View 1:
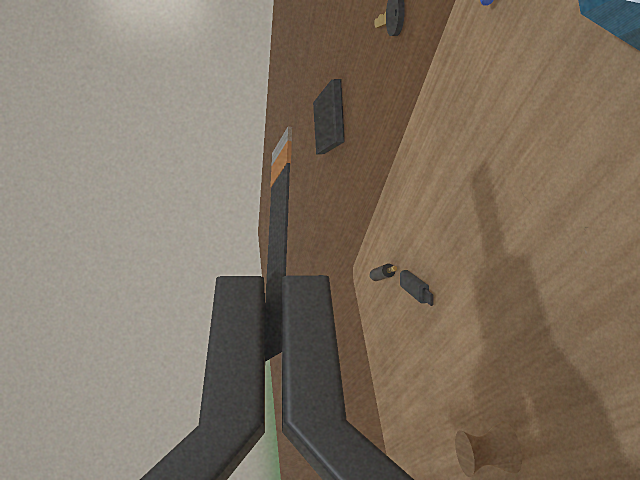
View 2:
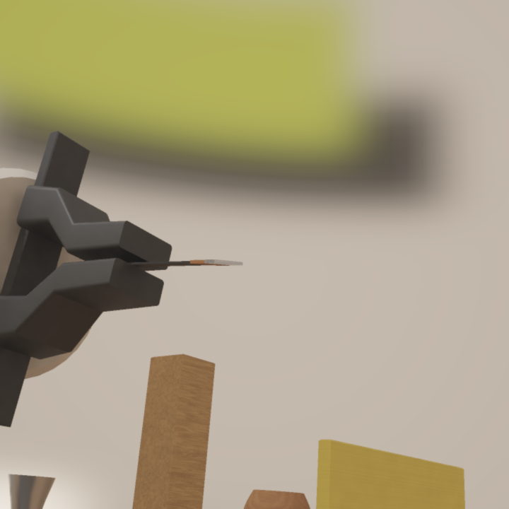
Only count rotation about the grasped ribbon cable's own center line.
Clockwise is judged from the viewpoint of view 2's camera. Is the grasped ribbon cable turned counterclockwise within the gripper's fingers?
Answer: yes
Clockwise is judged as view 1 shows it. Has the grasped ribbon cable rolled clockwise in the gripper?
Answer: yes
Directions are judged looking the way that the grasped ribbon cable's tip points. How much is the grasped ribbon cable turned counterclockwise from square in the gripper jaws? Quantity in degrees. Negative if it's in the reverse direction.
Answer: -17
